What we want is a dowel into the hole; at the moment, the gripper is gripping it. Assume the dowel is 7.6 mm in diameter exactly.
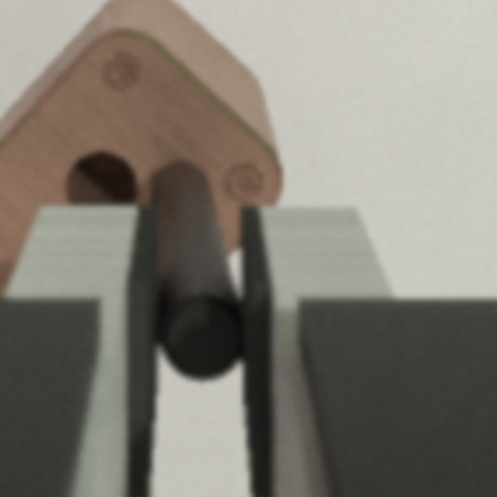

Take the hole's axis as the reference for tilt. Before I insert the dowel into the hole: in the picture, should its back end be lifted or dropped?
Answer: Dropped
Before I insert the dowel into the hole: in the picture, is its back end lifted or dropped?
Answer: Lifted
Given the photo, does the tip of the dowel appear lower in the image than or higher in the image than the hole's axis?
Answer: Higher
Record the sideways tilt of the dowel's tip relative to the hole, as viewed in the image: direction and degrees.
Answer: Left, 3°
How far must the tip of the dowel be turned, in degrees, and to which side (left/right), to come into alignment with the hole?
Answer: 3 degrees, right
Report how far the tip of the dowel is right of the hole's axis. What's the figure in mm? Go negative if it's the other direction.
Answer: 10.1
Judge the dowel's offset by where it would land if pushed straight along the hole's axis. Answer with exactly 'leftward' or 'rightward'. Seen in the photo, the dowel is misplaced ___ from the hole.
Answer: rightward
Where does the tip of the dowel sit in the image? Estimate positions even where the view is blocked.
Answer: [179, 189]
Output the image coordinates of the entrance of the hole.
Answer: [101, 187]
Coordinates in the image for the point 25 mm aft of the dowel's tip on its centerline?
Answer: [188, 243]
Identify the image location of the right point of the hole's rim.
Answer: [138, 188]
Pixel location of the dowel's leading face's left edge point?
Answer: [155, 189]
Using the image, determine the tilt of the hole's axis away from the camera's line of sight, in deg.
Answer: 15
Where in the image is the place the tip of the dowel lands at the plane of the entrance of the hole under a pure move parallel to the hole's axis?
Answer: [180, 182]
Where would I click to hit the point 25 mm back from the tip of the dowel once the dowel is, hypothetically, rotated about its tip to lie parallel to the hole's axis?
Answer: [177, 250]
